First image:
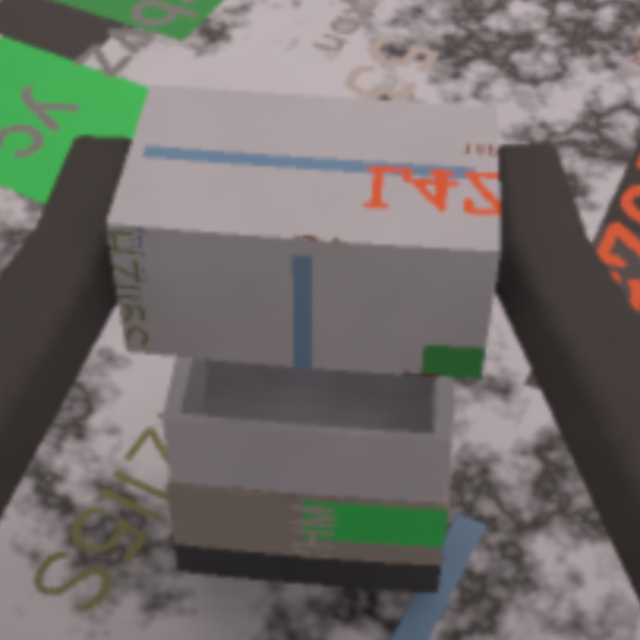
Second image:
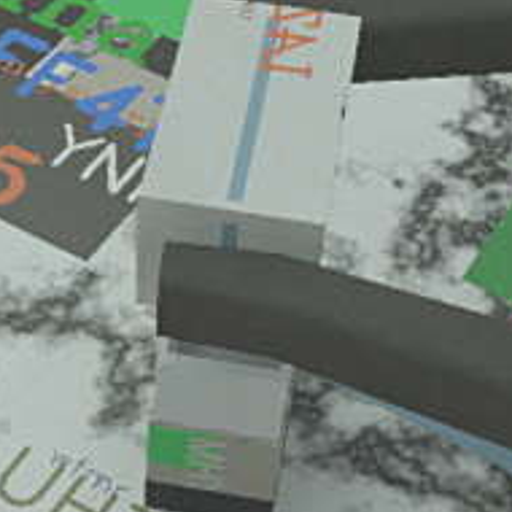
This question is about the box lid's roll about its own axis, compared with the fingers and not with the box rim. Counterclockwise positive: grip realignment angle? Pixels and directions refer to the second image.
+4°

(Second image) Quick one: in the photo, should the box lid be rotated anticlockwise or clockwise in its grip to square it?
It should be rotated anticlockwise in its grip.
